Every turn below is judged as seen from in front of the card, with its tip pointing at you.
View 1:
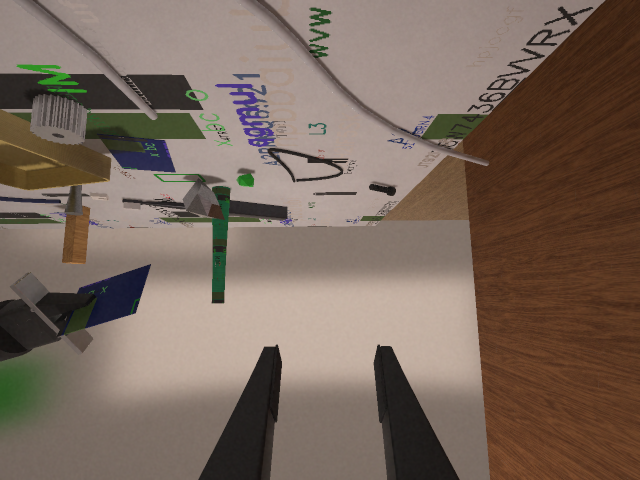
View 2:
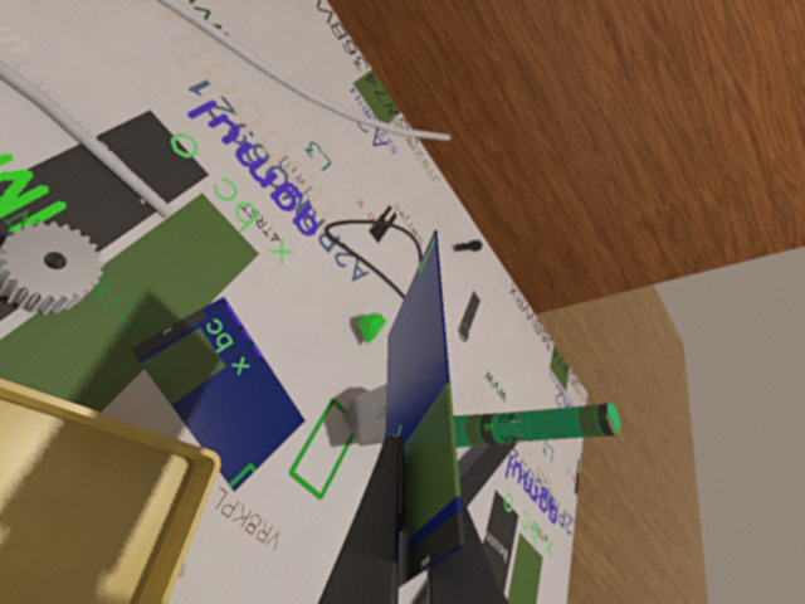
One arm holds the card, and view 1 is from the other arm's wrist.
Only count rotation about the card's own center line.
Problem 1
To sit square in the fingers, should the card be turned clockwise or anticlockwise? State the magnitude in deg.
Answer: clockwise, 18 deg
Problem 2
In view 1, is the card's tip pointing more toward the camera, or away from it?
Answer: toward
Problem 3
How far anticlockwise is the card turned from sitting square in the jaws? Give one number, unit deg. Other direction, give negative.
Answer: 18
